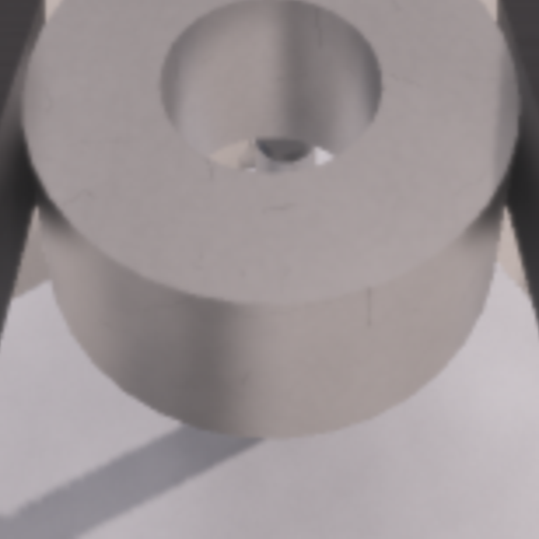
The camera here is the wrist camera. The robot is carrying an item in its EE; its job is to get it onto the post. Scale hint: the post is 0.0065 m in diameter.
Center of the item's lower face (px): [271, 220]
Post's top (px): [285, 132]
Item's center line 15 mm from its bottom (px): [271, 115]
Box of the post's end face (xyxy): [260, 112, 310, 153]
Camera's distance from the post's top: 15.4 cm
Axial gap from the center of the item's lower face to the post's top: 8.2 mm
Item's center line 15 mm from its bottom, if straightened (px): [271, 115]
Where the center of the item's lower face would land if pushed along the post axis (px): [271, 271]

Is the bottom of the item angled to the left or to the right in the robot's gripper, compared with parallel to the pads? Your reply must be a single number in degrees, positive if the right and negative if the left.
0

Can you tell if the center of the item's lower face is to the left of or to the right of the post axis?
Left

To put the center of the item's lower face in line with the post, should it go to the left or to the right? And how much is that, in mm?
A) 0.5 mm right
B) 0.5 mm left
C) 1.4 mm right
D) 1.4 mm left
C

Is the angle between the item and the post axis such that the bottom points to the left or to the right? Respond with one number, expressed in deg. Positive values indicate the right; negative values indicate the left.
0

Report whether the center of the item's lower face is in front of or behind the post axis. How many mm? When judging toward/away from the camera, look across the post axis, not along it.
In front, 16.2 mm

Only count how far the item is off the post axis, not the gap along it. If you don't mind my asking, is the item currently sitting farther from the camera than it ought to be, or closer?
closer
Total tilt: 0°
